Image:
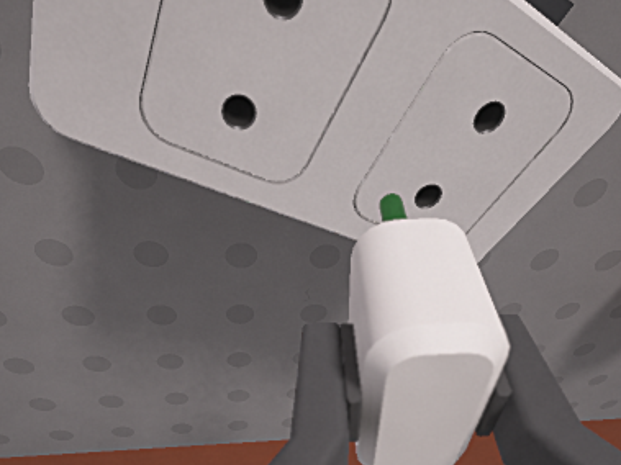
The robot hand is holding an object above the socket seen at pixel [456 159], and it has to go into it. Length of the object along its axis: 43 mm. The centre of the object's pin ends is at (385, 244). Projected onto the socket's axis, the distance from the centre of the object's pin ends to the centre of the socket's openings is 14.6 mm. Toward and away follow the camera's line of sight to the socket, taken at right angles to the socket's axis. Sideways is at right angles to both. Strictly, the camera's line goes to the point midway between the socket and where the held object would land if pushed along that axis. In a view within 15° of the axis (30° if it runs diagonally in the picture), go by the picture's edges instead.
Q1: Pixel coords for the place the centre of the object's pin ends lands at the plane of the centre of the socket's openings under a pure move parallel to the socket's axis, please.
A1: (370, 202)
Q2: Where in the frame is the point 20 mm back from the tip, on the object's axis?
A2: (400, 313)
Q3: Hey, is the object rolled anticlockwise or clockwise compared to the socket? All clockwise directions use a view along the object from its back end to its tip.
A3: anticlockwise
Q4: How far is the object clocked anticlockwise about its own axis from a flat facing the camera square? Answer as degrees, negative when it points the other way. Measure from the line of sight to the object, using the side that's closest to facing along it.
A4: -15
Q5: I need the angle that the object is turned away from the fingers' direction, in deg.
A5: 0
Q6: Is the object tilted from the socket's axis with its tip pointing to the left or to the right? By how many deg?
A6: 4° right
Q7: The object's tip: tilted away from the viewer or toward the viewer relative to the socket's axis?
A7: away
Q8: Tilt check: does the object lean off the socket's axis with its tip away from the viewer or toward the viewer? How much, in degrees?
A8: 6° away
